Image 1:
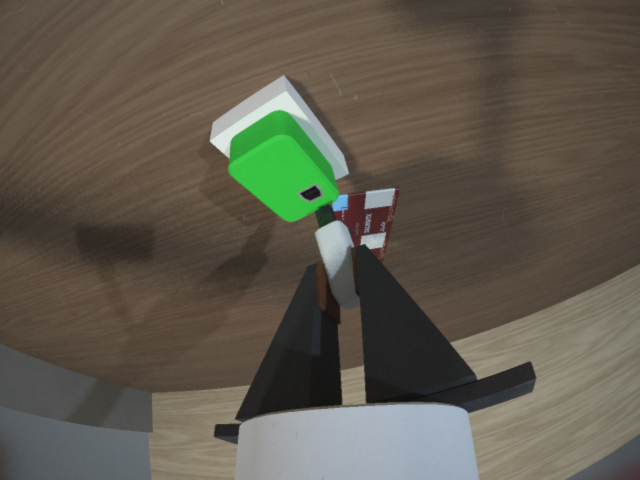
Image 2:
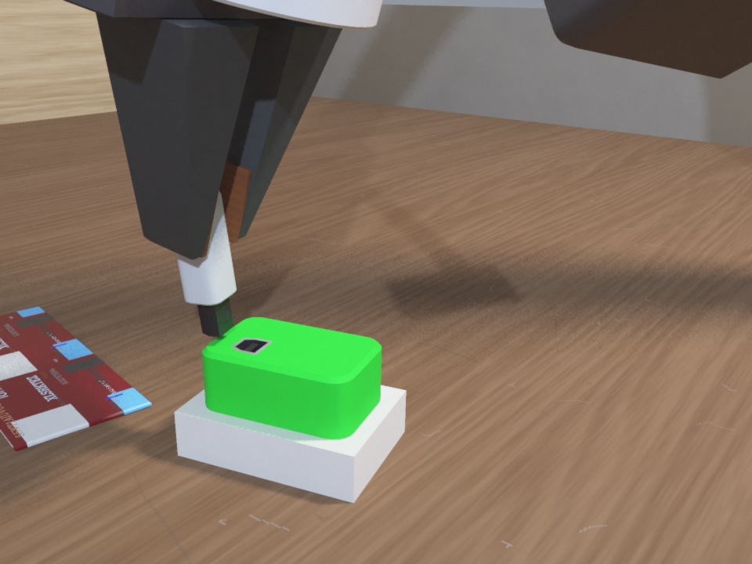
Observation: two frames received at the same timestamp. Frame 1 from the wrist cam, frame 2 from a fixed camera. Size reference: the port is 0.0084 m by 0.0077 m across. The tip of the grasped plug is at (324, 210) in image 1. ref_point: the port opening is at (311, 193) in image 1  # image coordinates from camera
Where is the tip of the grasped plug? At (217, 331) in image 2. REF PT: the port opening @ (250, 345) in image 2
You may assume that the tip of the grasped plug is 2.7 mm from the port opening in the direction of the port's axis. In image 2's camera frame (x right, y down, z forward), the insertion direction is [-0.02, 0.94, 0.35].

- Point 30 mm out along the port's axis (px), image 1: (321, 247)
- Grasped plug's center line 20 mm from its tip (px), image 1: (335, 244)
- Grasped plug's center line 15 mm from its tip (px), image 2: (209, 287)
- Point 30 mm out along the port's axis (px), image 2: (246, 253)
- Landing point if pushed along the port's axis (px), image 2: (217, 339)
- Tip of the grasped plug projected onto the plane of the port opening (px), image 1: (324, 206)

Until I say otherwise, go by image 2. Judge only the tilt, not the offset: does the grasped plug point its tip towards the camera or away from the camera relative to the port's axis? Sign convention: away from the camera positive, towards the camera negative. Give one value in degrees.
0.8

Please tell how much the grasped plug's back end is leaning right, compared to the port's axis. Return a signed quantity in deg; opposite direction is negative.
-5.9

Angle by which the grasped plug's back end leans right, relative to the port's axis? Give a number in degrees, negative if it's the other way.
-5.9

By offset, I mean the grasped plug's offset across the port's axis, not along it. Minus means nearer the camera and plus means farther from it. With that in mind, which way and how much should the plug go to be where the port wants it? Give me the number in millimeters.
-6.2 mm

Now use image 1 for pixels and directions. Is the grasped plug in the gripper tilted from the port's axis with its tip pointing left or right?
Left

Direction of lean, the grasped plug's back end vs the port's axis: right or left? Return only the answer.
Right
